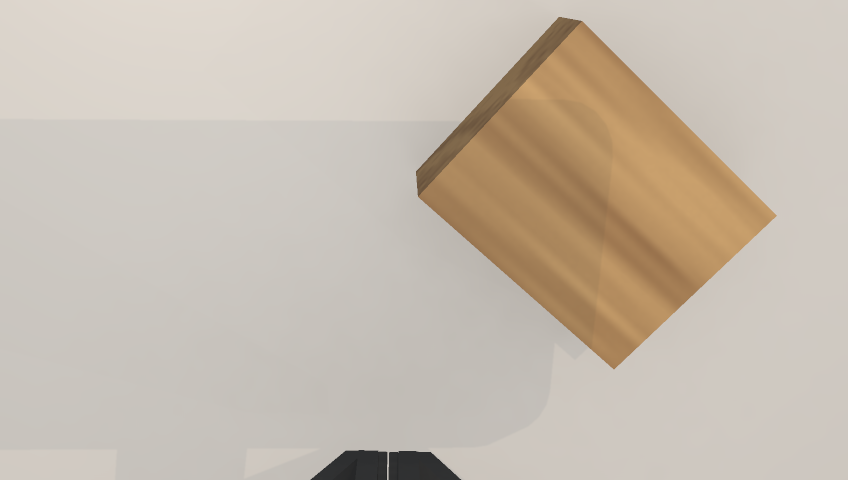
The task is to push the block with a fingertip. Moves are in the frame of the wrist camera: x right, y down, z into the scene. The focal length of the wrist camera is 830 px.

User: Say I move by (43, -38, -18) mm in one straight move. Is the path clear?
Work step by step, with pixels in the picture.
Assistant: Path of the gripper's tip: (387, 465) to (787, 153)
Height above the table: 7 mm to 14 mm
After 25 mm, a finger hits the block at (593, 345).
Answer: No.
